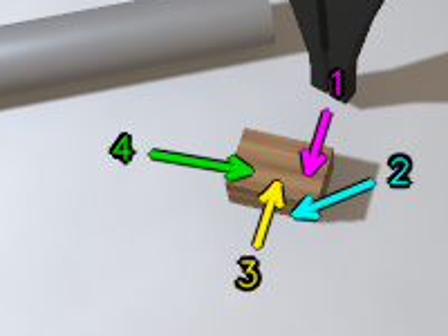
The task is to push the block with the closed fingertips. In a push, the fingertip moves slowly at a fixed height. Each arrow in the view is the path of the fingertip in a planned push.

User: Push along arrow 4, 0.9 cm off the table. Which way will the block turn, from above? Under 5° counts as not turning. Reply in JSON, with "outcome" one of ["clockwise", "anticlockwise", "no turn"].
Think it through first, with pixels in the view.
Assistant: The push goes from (152, 154) to (248, 170).
In the view, it goes mostly right.
The center of mass is at (280, 175).
The push's line passes through the center of mass.
Pushing right, through the center of mass, slides it with almost no turn.
Answer: {"outcome": "no turn"}
